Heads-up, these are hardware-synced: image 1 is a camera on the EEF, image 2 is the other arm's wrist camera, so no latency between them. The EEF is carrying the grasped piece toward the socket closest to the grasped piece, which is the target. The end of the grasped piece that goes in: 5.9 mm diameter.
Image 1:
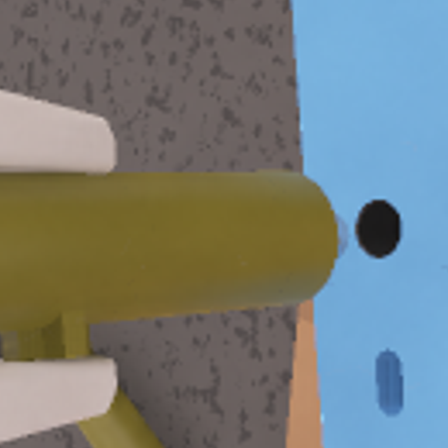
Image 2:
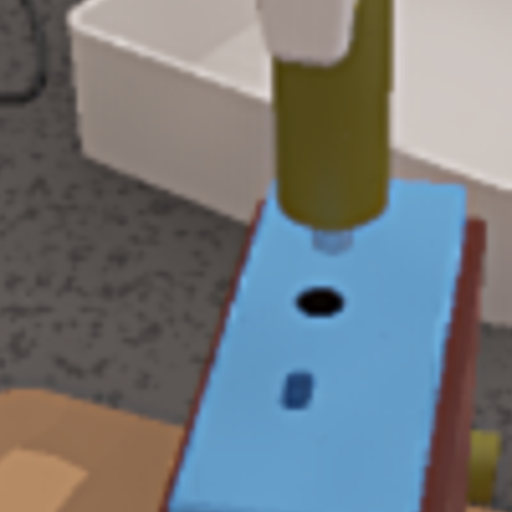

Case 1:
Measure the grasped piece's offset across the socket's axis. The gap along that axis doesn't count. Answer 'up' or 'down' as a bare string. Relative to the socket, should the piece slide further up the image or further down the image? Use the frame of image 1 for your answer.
up
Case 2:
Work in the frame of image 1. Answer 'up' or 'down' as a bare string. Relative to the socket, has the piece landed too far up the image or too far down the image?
down
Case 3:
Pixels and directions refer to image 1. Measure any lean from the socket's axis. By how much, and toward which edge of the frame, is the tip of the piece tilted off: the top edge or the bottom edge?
1.6° toward the top edge
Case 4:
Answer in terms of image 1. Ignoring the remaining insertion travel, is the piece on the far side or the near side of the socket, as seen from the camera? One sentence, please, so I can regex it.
It is on the near side.
